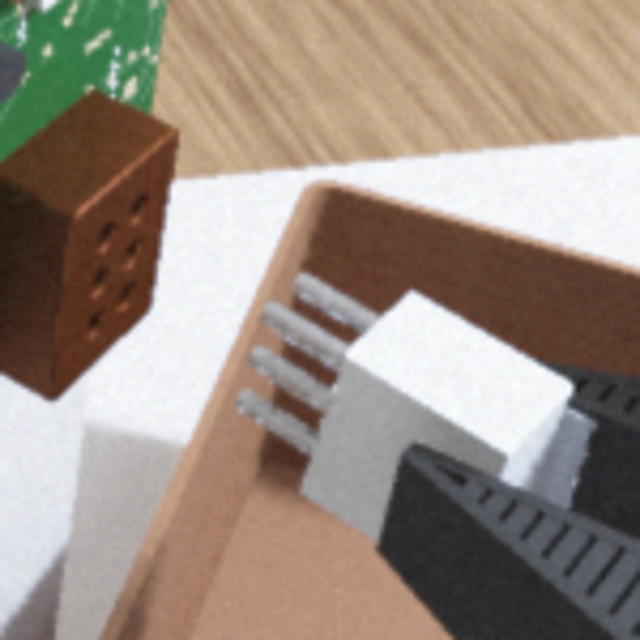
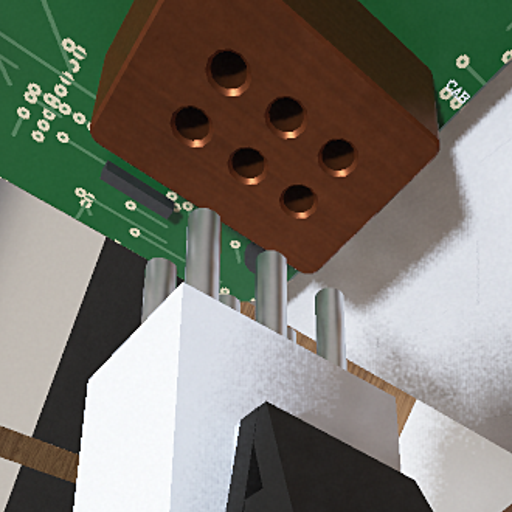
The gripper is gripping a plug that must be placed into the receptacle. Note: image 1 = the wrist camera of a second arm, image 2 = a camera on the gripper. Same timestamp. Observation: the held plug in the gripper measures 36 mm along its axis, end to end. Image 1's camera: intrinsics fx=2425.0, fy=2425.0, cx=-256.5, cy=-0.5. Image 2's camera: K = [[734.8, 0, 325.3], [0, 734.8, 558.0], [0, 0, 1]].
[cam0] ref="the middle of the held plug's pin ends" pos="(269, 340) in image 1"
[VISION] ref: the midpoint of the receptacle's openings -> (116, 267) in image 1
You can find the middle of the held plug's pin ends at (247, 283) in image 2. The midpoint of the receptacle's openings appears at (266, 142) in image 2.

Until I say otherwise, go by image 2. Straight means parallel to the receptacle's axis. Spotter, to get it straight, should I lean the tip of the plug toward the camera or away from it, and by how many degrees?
Away from the camera, 3°

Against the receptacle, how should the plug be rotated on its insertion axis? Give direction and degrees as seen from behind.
Anticlockwise 2°

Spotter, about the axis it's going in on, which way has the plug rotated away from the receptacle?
Clockwise

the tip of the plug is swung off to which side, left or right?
left

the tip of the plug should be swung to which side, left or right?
right

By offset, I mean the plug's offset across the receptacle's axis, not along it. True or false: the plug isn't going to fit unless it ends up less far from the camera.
False

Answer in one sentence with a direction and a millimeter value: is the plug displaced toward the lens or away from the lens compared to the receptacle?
It is displaced 0.7 mm toward the lens.

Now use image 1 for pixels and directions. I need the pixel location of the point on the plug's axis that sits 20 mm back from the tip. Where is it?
(401, 421)

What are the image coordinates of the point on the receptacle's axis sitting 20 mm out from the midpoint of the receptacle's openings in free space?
(241, 333)

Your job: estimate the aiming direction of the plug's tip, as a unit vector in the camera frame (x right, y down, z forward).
[-0.74, -0.45, 0.51]

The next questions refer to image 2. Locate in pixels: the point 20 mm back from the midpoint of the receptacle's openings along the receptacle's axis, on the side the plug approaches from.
(260, 261)

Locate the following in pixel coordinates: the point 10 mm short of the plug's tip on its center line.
(246, 361)

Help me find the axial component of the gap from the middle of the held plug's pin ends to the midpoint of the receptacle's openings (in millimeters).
24.2

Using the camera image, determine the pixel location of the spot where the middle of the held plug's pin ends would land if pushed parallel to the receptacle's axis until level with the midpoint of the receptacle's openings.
(257, 136)

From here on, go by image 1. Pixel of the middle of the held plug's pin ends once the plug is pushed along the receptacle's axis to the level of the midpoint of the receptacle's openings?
(116, 260)

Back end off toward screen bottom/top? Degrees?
Toward screen bottom, 4°

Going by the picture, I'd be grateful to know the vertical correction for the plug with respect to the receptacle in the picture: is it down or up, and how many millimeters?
Down, 0.9 mm

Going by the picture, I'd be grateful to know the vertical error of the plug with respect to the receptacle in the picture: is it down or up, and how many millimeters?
Up, 0.9 mm

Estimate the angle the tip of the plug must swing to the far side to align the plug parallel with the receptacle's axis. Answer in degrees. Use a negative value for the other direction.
1
